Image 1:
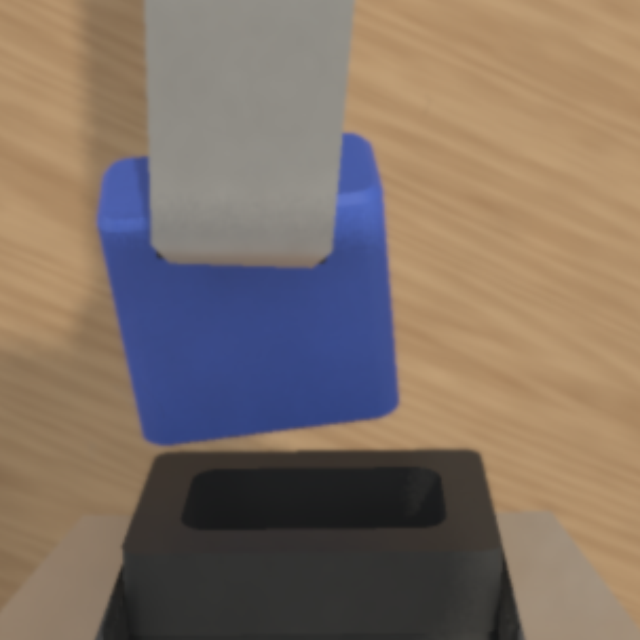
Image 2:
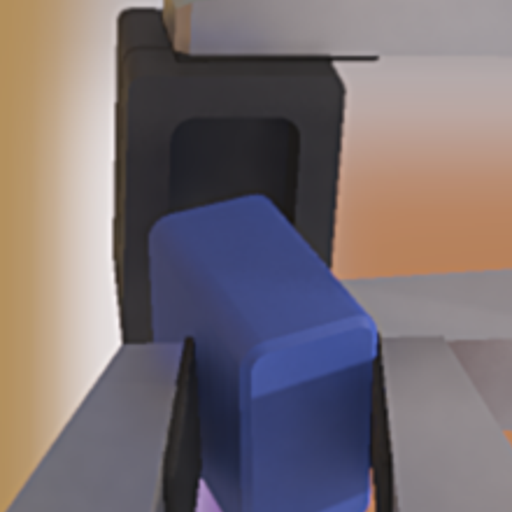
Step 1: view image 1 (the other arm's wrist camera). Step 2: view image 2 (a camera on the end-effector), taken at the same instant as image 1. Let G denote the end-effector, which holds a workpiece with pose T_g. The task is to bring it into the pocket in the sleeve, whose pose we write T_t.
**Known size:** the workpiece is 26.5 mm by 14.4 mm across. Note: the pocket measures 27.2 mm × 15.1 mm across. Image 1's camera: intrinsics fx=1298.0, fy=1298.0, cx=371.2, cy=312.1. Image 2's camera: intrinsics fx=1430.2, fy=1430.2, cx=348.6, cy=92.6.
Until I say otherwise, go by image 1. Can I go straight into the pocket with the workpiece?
No. Tilt the workpiece's rear end 5° right and 16° away from the camera, pivoting on its leading end. Roll it 5° clockwise, as seen from its rear end. Move the workpiece 4.5 mm right and 3.6 mm towards the camera. Then slide it straight in.

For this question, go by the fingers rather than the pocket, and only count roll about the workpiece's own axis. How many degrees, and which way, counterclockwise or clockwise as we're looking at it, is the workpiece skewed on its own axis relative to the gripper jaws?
2 degrees clockwise

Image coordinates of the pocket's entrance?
[315, 496]

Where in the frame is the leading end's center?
[270, 395]

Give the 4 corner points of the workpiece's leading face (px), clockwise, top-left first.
[154, 375], [379, 346], [394, 416], [150, 448]

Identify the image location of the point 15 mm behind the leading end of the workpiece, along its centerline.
[252, 274]

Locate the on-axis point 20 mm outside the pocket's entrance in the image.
[312, 316]

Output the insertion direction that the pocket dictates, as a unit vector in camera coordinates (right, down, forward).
[0.00, 0.96, 0.29]

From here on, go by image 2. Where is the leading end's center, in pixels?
[211, 302]

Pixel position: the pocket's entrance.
[231, 223]

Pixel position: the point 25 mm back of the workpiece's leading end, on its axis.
[307, 436]

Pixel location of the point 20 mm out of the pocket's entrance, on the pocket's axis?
[255, 307]

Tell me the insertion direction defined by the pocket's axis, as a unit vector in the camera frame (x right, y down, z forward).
[-0.20, -0.36, 0.91]

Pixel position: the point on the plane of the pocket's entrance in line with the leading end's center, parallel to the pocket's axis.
[201, 260]

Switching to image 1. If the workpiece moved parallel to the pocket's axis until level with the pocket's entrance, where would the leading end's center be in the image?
[272, 483]
